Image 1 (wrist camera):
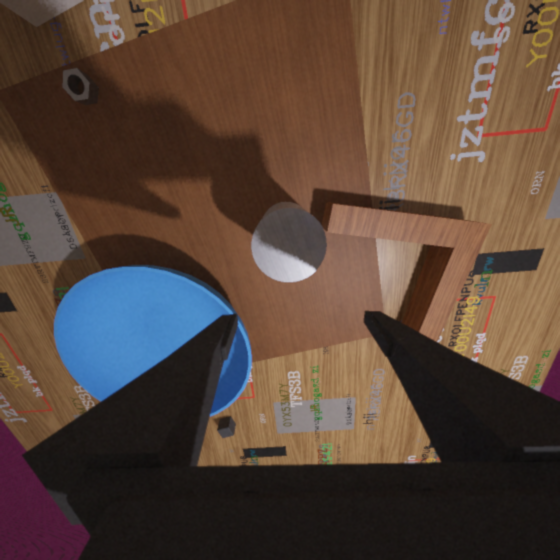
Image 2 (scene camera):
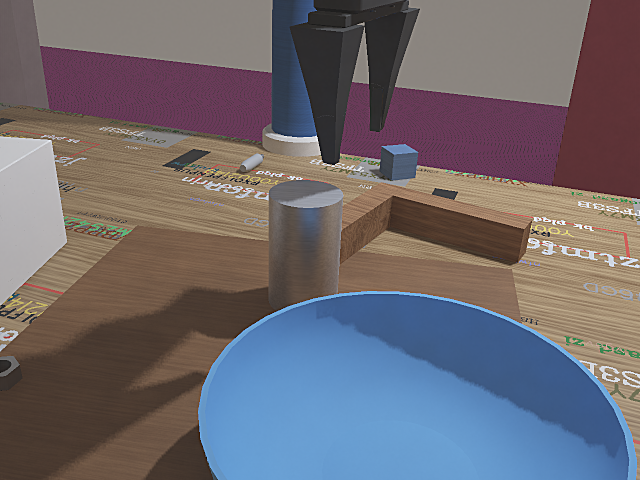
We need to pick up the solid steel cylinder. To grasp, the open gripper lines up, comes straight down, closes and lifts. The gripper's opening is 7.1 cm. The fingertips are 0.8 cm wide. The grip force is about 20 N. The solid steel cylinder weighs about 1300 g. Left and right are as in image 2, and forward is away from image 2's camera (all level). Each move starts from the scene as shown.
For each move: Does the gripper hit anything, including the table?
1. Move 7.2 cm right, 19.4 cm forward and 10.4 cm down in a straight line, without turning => Yes
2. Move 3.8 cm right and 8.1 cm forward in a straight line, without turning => No
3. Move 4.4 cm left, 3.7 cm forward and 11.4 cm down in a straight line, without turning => Yes
